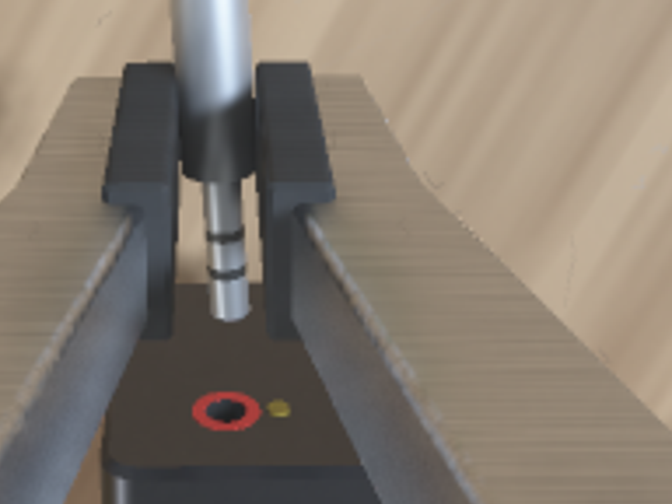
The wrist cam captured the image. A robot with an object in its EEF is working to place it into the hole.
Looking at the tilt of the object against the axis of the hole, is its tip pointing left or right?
Right
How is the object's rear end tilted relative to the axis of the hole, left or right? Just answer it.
Left
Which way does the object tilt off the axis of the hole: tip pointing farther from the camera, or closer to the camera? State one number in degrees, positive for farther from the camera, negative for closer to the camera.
-0.5
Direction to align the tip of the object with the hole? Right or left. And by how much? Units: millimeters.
Left, 0.5 mm
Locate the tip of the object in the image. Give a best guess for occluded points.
(230, 315)
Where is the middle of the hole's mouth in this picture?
(226, 411)
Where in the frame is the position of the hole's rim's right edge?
(247, 411)
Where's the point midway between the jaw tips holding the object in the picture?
(217, 125)
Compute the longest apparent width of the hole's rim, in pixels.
42 px
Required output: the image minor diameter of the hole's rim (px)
24 px
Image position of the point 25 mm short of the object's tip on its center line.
(212, 48)
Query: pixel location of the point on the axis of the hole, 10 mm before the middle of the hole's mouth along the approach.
(225, 310)
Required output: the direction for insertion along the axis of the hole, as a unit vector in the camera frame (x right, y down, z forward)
[0.02, 0.98, 0.22]
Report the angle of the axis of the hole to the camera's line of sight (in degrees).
57.9 deg
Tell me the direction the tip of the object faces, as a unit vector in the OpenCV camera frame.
[0.07, 0.98, 0.21]
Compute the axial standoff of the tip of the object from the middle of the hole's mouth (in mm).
9.8 mm
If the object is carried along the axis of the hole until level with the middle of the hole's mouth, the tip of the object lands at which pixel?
(231, 413)
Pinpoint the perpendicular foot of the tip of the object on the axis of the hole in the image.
(225, 313)
